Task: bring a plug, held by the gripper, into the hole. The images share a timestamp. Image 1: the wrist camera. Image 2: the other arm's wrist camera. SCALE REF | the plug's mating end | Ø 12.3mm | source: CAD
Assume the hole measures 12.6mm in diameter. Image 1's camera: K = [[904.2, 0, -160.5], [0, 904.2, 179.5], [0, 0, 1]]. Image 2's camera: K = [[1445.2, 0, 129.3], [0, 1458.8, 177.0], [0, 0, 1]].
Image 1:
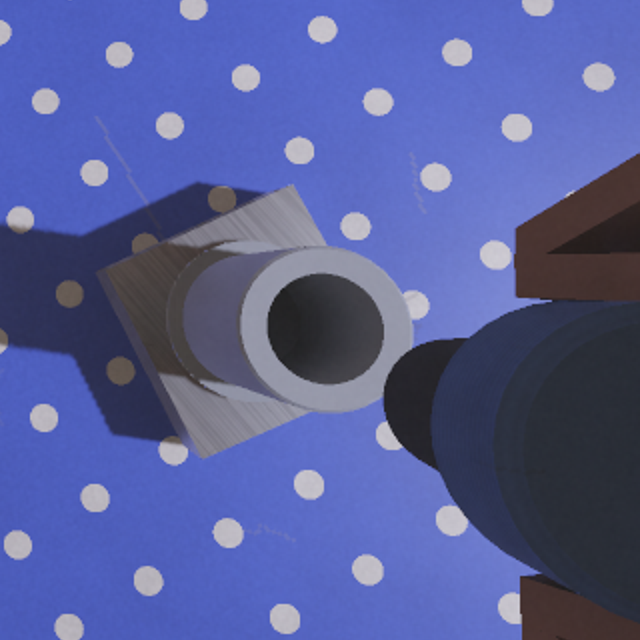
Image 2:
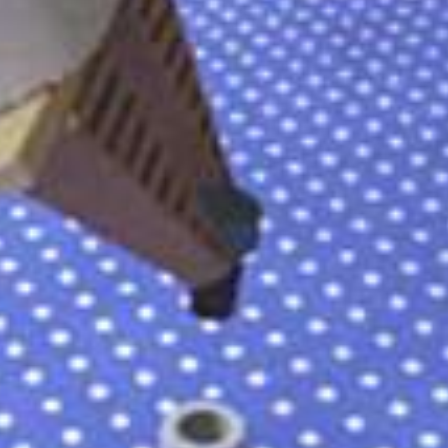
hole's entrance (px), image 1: [324, 328]
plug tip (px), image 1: [455, 405]
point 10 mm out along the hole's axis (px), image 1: [362, 332]
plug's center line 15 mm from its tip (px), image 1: [557, 432]
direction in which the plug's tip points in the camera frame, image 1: [0.21, 0.12, 0.97]
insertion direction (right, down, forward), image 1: [0.14, 0.12, 0.98]
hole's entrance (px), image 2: [203, 427]
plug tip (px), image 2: [211, 308]
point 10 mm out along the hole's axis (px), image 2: [204, 392]
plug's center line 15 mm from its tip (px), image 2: [217, 251]
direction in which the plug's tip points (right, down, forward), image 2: [-0.06, 0.86, 0.51]
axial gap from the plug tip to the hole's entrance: 29.5 mm
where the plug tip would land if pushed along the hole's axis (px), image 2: [209, 413]
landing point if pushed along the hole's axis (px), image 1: [318, 372]

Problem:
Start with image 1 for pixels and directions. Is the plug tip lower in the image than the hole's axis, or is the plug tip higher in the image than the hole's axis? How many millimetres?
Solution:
5.1 mm lower

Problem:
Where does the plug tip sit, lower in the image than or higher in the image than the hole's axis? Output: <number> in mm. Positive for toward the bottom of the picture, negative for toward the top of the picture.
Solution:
5.1

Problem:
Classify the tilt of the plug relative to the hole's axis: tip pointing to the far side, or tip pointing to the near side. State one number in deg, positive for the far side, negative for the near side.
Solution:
4

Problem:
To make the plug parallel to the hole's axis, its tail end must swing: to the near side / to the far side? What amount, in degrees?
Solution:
4 degrees to the far side

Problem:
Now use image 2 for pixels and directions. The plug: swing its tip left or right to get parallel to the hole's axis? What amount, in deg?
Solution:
4 degrees right

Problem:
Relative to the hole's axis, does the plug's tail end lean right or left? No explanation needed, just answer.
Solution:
right
